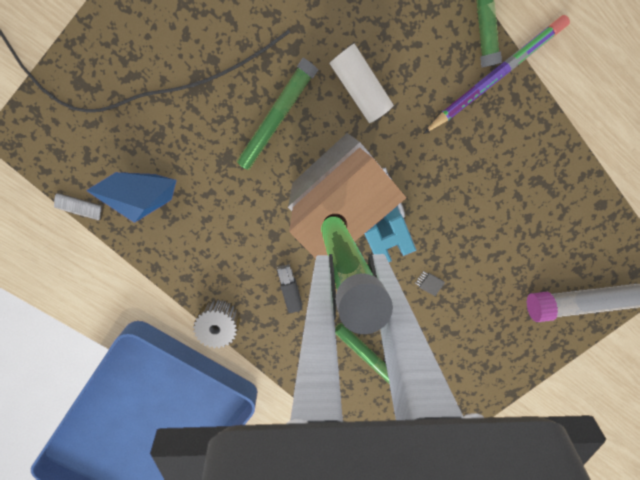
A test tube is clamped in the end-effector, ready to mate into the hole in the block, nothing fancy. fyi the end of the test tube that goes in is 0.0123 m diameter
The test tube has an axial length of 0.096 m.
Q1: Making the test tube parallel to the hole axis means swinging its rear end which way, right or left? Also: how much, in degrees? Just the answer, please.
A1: Left, 2°
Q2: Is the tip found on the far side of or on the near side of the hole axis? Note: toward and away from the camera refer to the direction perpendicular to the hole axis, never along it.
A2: Near side
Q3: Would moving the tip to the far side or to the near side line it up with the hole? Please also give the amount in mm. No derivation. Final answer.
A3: Far side, 2.5 mm
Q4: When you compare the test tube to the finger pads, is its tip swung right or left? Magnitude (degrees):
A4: Left, 2°
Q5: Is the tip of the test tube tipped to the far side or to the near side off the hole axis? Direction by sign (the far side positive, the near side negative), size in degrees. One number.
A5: 4
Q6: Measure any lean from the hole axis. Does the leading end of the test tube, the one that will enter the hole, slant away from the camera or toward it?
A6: away
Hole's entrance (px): (335, 225)
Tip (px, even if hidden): (333, 228)
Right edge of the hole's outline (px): (347, 222)
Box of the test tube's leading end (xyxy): [322, 217, 344, 239]
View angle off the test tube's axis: 14°
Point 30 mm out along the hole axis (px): (339, 243)
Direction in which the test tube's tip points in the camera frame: [-0.06, -0.25, 0.97]
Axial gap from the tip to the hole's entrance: 12.9 mm
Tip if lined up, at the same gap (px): (336, 232)
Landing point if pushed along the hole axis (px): (331, 221)
